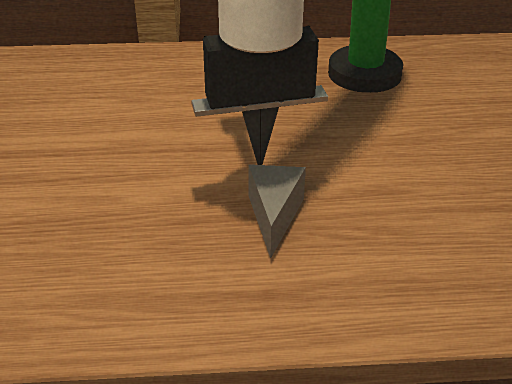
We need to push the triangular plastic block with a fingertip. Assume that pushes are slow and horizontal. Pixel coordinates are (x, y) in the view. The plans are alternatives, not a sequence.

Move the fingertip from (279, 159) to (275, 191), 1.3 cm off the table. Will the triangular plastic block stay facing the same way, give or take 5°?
Yes

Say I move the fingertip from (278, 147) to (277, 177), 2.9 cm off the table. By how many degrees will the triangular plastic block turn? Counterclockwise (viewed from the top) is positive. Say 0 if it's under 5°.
0

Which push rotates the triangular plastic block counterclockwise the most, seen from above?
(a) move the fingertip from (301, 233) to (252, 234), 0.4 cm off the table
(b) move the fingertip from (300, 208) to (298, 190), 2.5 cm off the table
(b)

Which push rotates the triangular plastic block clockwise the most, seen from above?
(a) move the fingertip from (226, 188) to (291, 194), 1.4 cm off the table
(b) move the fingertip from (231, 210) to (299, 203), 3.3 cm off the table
(a)

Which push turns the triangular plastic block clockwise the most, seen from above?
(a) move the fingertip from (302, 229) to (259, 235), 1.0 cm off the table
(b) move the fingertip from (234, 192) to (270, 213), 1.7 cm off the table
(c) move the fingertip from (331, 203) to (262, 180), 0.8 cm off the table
(a)
